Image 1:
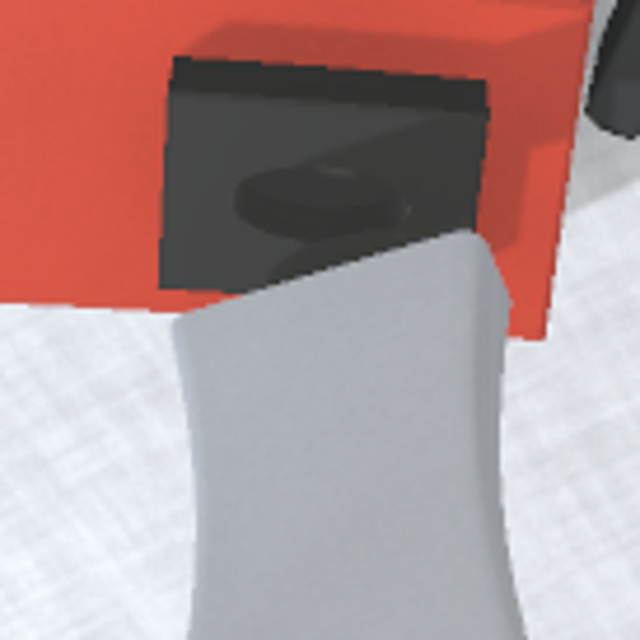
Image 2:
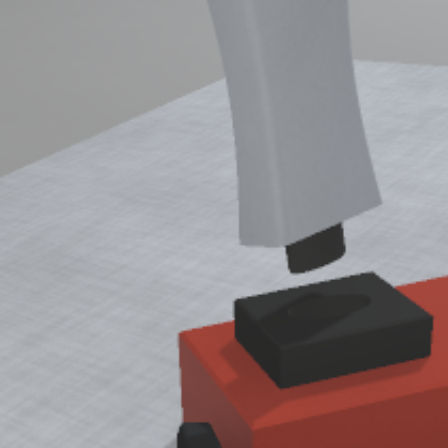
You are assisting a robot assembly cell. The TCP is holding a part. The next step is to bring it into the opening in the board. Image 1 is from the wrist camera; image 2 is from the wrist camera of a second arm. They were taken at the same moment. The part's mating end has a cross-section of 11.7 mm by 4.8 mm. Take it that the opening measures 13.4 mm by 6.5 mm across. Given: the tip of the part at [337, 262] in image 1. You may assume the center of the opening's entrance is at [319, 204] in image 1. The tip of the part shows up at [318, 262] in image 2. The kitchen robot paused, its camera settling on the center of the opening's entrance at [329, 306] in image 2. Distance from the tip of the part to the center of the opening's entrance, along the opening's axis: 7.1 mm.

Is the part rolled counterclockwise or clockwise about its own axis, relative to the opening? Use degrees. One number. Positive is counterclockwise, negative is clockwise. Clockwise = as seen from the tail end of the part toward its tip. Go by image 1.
25.0
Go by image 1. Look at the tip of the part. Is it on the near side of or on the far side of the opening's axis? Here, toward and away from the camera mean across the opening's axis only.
far side
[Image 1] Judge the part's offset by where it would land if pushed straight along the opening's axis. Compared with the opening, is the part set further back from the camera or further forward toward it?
Further back
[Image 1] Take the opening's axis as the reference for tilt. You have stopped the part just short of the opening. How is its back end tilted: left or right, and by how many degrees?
Right, 3.0°
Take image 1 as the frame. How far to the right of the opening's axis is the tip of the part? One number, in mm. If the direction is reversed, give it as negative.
1
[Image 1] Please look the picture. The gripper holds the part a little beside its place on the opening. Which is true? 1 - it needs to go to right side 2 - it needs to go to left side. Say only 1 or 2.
2
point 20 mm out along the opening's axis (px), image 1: [313, 332]
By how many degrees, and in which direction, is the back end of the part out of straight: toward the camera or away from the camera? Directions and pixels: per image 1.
12.5°, away from the camera
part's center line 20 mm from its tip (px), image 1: [345, 451]
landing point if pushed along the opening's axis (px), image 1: [338, 219]
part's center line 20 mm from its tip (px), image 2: [299, 129]
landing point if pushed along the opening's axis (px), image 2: [317, 305]
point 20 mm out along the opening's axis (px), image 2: [333, 181]
